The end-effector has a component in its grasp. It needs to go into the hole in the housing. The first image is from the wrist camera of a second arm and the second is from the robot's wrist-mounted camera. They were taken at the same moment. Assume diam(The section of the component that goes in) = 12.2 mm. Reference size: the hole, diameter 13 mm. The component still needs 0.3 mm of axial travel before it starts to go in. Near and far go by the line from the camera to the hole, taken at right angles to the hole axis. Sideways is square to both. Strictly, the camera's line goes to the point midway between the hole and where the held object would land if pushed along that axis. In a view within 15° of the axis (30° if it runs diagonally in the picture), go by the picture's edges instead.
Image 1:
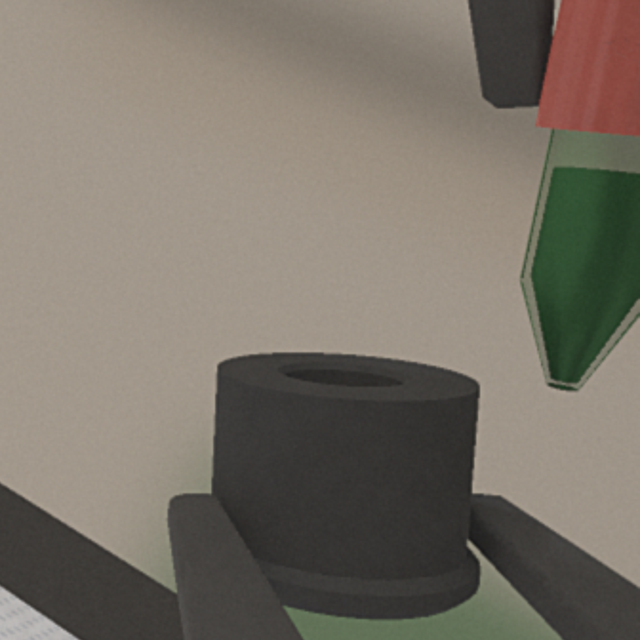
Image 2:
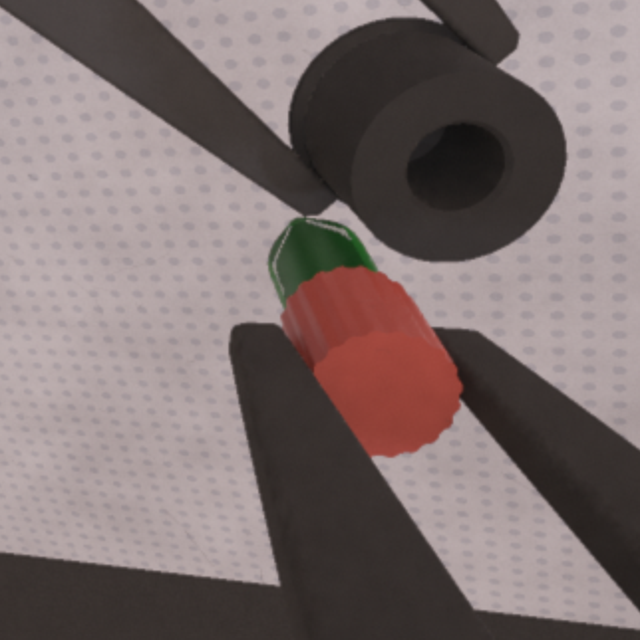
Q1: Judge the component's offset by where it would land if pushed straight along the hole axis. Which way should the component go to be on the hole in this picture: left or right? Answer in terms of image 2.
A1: right
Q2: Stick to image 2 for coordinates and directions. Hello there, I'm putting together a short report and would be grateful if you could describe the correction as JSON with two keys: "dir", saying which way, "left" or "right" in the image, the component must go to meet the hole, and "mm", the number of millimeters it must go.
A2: {"dir": "right", "mm": 20.5}
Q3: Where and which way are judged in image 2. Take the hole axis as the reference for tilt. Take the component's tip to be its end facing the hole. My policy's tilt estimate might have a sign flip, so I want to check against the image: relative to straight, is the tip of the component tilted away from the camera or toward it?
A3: The tip is tilted away from the camera.
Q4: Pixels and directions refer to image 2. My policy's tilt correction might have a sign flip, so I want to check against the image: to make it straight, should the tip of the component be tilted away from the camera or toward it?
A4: The tip should be tilted toward the camera.
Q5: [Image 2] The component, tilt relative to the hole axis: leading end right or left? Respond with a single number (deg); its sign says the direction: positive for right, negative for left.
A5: 4
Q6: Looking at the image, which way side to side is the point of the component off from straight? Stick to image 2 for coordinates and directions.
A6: Right
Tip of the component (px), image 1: (562, 387)
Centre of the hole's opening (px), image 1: (342, 373)
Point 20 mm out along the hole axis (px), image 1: (353, 202)
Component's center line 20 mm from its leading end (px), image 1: (603, 205)
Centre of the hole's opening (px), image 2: (458, 169)
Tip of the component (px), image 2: (299, 226)
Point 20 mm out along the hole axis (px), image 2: (534, 233)
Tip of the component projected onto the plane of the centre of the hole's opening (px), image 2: (298, 225)
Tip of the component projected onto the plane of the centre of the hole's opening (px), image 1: (562, 390)
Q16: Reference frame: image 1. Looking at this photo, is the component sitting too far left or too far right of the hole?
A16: It's sitting too far right.
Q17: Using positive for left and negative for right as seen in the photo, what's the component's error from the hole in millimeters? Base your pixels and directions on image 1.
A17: -22.0 mm
